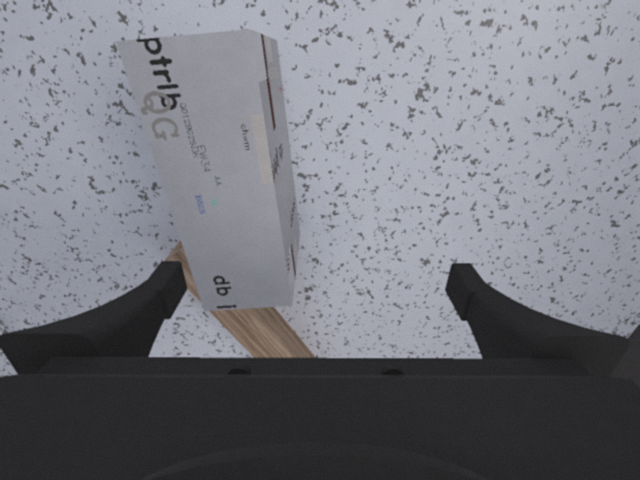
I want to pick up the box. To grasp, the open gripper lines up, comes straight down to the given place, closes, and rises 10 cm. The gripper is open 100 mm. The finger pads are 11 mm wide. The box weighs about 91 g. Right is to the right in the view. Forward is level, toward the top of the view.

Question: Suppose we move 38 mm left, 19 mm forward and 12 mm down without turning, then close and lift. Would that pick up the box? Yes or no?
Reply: No

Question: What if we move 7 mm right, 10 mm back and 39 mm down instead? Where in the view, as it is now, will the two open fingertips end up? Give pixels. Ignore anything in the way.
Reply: (231, 246) and (431, 248)

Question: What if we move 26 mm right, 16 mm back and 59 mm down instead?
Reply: (274, 236) and (451, 238)

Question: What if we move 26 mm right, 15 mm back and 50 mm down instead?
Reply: (271, 243) and (457, 244)

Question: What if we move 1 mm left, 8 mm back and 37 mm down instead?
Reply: (214, 245) and (417, 246)
